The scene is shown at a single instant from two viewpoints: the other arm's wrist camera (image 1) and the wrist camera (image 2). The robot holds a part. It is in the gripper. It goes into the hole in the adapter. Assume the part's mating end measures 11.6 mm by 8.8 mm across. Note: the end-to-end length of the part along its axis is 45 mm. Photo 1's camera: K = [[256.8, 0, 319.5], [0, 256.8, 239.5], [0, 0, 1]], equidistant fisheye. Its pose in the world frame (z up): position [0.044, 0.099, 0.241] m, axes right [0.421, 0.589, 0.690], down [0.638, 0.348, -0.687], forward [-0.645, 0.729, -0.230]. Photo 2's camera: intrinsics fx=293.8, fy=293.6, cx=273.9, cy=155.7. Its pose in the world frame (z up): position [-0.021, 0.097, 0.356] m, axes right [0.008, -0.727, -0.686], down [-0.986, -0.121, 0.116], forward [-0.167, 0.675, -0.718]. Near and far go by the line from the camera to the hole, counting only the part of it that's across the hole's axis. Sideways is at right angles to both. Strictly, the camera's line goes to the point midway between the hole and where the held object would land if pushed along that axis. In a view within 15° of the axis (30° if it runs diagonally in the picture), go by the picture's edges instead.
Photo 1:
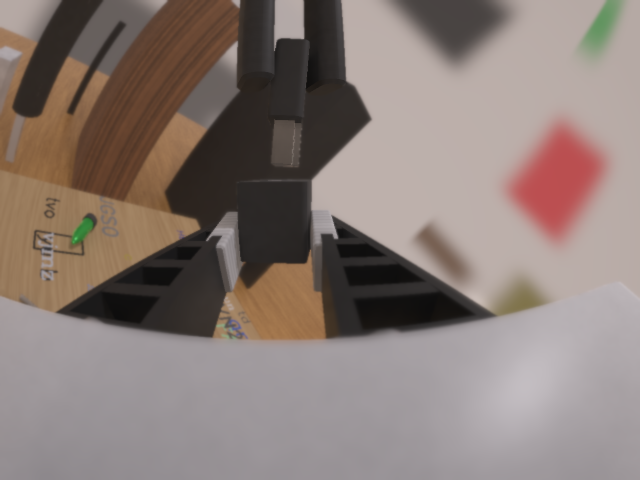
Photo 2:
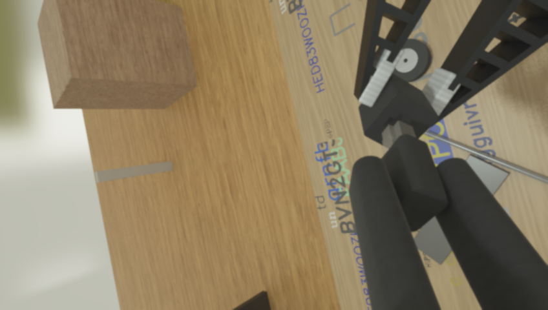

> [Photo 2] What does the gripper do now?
Tilt the part's tail end 4° right, pivoting on its tip. Turn it 6° clockwise, as seen from its tail end. Move the part 1 mm right. Then slide it straight in.
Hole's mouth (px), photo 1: (280, 180)
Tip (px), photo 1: (282, 165)
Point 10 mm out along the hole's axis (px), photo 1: (280, 151)
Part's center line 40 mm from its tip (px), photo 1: (292, 60)
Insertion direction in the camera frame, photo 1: [-0.02, 0.97, 0.26]
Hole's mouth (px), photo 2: (396, 127)
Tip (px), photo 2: (396, 133)
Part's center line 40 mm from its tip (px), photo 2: (412, 201)
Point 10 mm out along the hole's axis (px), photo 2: (401, 139)
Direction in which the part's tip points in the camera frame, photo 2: [0.20, -0.59, 0.78]
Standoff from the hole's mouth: 5 mm
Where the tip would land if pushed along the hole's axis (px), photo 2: (394, 127)
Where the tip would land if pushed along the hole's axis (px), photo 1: (282, 180)
